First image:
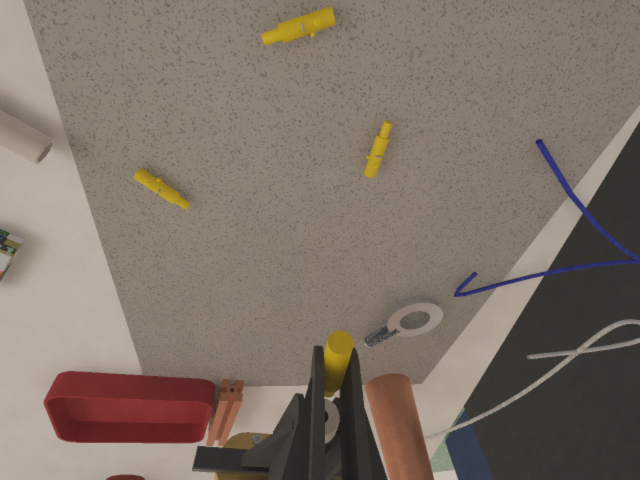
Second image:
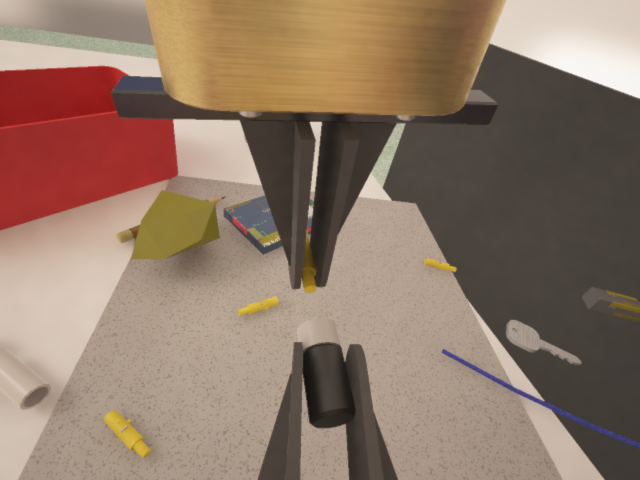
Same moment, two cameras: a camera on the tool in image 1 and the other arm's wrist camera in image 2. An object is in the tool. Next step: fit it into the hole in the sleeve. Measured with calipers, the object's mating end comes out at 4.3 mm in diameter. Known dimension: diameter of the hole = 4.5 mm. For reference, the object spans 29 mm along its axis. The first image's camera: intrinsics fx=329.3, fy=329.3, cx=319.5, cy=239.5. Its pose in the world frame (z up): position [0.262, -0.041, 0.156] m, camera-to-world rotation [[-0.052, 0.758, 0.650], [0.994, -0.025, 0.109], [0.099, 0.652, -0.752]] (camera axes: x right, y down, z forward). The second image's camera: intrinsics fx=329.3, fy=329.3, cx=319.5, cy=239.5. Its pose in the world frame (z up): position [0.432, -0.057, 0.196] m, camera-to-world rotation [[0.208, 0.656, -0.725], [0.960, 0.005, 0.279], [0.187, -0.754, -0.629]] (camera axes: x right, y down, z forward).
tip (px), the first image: [328, 390]
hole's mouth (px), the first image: [321, 416]
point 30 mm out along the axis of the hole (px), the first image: [331, 377]
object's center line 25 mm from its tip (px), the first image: [338, 350]
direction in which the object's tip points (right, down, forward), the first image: [-0.09, 0.72, 0.69]
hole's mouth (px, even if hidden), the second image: [316, 327]
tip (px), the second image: [310, 289]
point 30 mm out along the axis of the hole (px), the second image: [303, 255]
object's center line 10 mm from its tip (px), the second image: [305, 267]
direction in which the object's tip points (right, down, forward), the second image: [0.17, 0.70, -0.69]
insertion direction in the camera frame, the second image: [0.17, 0.70, -0.69]
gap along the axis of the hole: 15.8 mm
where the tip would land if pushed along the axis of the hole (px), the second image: [317, 330]
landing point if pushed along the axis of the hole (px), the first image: [323, 409]
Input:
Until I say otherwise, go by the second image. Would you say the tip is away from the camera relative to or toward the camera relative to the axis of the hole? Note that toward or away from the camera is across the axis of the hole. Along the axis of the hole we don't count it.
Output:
away
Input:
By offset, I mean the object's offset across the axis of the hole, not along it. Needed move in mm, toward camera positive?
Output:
2.2 mm
